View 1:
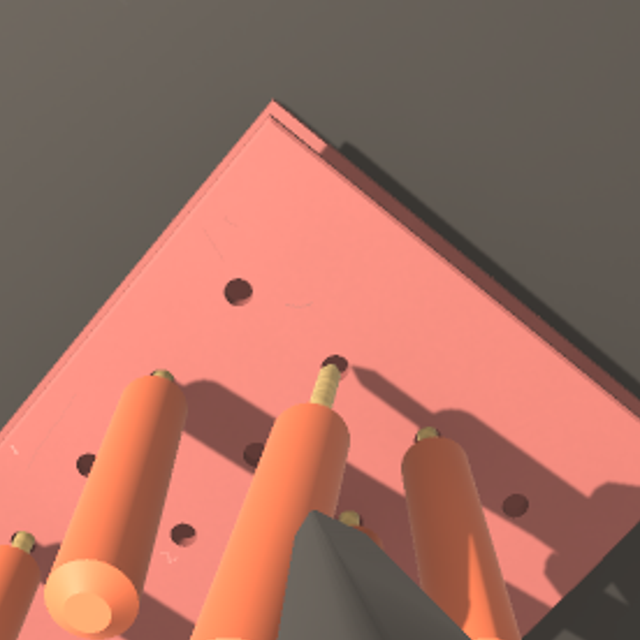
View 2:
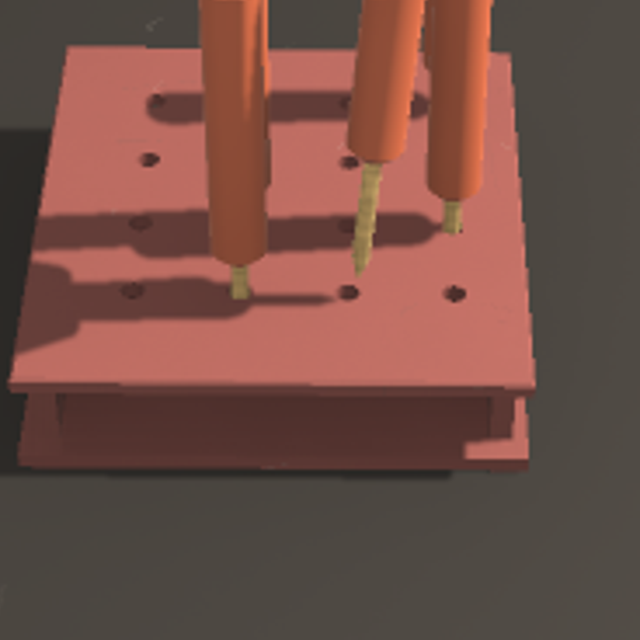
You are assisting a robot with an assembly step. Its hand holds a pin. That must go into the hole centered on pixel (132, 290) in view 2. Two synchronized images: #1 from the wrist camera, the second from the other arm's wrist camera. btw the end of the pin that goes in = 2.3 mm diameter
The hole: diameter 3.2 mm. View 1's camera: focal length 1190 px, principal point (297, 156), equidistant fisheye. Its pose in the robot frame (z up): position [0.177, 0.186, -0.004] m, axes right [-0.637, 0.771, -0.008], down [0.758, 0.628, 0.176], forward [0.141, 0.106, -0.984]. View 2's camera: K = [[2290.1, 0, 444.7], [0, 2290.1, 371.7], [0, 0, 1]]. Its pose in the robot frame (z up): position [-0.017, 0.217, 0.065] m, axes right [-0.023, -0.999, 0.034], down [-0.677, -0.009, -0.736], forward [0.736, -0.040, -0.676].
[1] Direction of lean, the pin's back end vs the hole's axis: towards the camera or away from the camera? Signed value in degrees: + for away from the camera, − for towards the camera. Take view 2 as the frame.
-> 3.9
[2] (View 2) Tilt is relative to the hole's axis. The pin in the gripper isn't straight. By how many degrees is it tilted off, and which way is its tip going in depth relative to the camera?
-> 3.9°, tip toward the camera
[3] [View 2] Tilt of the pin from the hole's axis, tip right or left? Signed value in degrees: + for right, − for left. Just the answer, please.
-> -5.7
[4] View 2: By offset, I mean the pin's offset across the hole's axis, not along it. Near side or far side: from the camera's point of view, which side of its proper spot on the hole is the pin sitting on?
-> Near side
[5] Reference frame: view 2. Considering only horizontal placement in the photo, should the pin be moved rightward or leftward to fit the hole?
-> It should be moved leftward.
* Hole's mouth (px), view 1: (515, 505)
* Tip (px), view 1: (332, 364)
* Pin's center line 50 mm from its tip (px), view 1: (260, 602)
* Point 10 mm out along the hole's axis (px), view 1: (529, 545)
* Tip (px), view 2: (358, 278)
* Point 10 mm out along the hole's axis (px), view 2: (128, 230)
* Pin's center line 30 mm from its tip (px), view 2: (383, 78)
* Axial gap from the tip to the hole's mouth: 3 mm
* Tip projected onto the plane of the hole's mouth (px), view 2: (357, 298)
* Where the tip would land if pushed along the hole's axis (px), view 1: (332, 354)
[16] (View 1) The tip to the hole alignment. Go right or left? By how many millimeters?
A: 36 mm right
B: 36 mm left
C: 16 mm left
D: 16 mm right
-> D
